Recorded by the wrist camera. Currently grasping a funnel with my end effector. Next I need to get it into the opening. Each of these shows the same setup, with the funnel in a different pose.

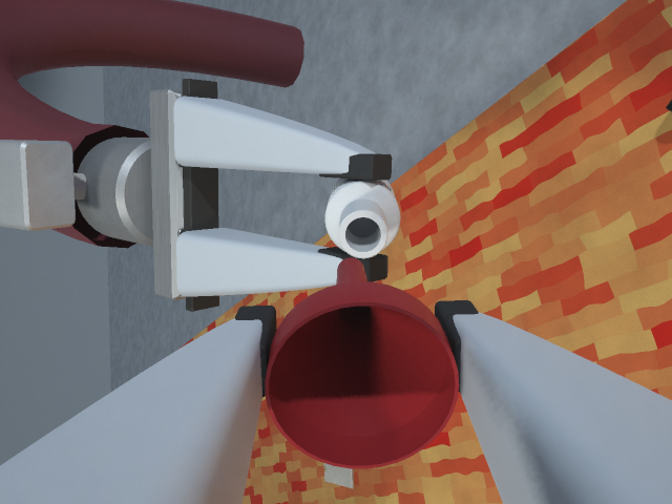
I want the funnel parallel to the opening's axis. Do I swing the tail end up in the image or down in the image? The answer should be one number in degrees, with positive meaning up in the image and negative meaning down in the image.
6
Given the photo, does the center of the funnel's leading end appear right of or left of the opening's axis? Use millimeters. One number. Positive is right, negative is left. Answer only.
-3.8
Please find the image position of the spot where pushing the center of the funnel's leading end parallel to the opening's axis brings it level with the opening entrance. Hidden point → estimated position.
(351, 250)
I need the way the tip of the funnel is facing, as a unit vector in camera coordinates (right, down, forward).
[-0.01, -0.35, 0.94]

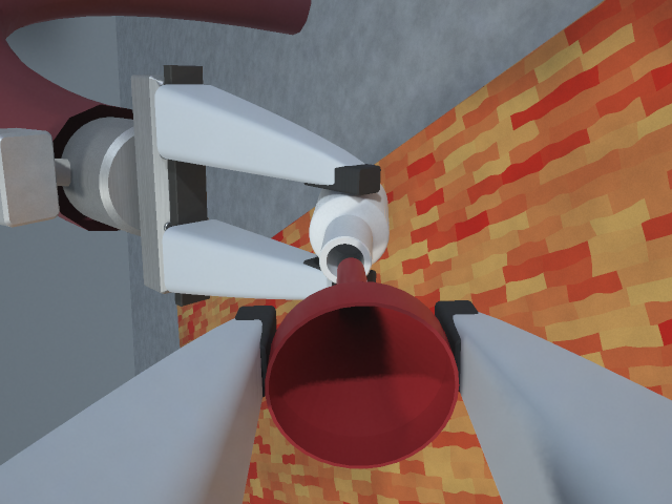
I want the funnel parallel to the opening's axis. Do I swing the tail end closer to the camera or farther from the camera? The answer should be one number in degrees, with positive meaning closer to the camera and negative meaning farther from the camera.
-1
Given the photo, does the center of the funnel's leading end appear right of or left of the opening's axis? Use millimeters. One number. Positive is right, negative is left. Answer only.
2.0
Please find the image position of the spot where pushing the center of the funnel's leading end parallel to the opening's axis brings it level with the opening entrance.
(352, 259)
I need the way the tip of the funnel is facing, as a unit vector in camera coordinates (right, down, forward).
[-0.01, -0.35, 0.94]
